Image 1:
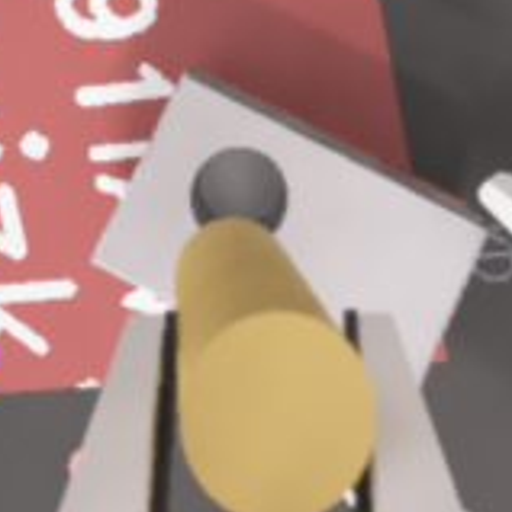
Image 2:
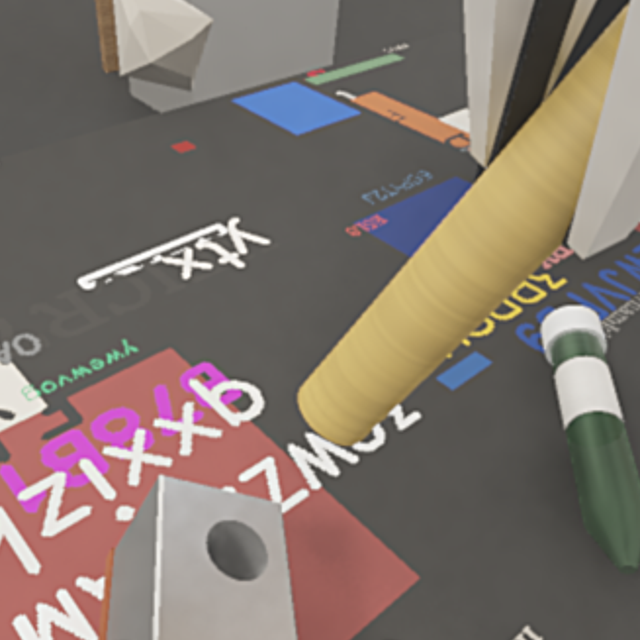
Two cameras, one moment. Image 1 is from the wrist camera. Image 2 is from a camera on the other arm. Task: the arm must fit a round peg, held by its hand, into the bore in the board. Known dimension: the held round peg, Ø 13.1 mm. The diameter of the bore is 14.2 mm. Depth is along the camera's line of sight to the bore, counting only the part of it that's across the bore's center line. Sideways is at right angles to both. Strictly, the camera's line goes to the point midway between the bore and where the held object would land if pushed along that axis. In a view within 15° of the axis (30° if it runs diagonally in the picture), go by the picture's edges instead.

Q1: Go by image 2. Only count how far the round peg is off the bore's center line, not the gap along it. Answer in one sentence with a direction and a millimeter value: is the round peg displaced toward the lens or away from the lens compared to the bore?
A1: It is displaced 3.6 mm toward the lens.
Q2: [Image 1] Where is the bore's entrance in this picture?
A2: (239,197)
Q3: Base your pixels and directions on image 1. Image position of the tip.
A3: (232,278)
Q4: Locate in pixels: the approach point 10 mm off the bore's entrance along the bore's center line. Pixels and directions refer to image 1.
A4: (238,205)
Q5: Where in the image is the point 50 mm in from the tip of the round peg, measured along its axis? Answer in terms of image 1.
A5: (262,368)
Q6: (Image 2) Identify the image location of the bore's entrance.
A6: (237,549)
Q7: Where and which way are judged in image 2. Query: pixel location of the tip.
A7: (332,412)
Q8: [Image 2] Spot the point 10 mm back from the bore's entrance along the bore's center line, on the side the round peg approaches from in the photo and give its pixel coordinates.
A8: (258,523)
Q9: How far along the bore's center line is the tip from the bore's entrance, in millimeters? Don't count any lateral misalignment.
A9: 44.8 mm
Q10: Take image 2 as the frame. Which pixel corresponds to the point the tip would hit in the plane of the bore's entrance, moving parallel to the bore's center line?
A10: (221,553)
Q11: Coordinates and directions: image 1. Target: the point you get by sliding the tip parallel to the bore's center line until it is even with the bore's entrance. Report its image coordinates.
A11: (238,227)
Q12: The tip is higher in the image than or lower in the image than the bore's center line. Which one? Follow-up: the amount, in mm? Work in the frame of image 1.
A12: lower, 4.1 mm
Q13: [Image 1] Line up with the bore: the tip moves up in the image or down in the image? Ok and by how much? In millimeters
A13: up, 4.1 mm
